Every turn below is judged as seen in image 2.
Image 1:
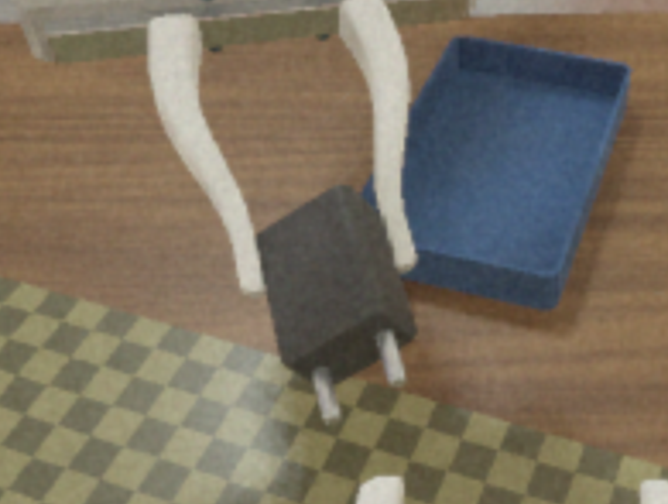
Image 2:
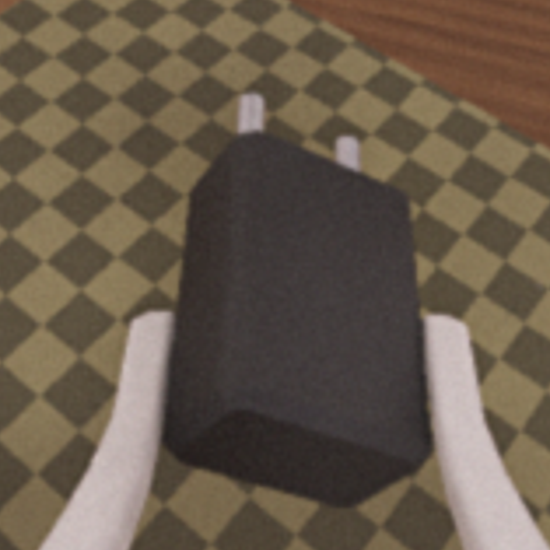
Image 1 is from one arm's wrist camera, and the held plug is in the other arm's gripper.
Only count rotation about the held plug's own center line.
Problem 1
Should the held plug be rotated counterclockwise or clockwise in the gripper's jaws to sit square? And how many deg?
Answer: Counterclockwise, 32°
